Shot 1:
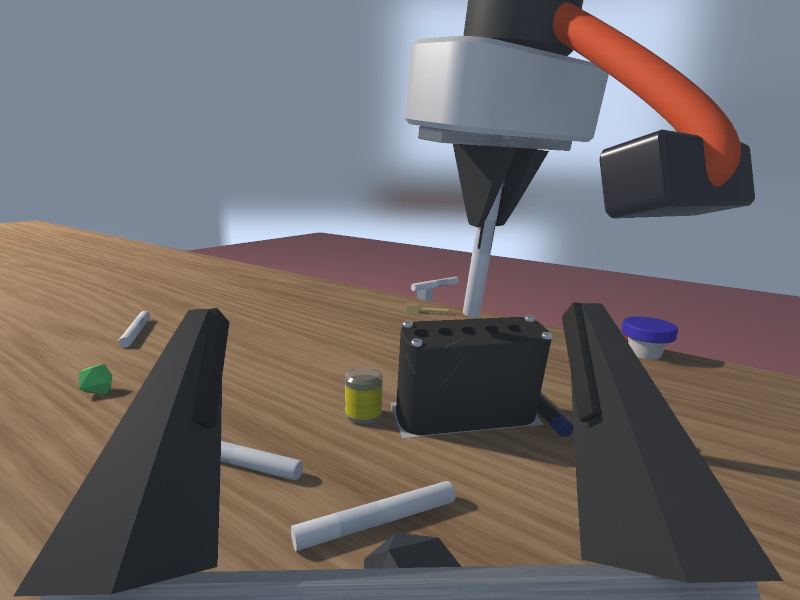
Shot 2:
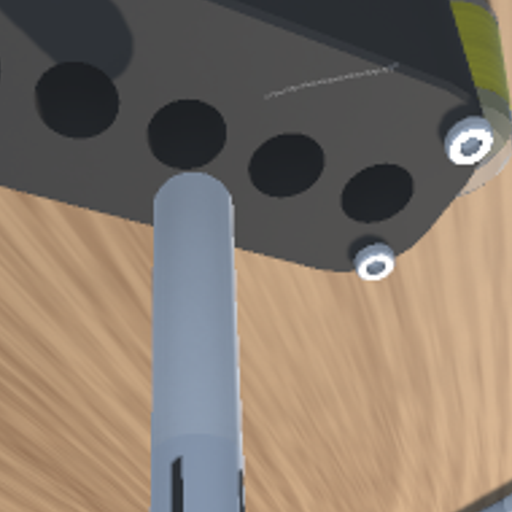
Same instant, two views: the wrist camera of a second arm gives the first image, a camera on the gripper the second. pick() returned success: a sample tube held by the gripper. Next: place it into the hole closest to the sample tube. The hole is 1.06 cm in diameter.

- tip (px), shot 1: (471, 314)
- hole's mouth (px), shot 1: (470, 330)
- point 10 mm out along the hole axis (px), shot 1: (472, 315)
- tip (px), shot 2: (192, 201)
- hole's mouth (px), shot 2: (186, 135)
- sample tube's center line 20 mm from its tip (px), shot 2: (194, 325)
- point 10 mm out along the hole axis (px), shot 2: (192, 191)
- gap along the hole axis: 10.4 mm
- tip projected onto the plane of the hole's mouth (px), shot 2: (187, 144)
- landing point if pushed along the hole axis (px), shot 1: (469, 329)

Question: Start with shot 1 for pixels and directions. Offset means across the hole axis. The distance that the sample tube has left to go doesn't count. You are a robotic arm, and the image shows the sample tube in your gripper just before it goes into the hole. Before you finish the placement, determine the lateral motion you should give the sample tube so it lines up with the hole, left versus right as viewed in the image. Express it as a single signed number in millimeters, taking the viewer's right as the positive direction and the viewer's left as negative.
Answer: +0.9 mm

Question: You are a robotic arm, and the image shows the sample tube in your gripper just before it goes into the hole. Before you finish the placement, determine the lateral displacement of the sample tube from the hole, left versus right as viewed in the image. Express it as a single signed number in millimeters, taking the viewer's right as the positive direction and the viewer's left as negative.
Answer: -0.9 mm

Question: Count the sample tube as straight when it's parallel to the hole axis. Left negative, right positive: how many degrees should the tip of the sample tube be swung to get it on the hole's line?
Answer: 2°

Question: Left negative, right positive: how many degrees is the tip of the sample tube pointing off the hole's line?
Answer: -2°

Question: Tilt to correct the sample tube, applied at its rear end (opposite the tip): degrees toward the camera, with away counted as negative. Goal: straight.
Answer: 2°

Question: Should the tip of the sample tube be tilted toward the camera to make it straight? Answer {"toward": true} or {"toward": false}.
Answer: {"toward": false}

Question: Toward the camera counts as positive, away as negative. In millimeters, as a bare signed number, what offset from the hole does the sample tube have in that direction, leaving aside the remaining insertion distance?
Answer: -0.9
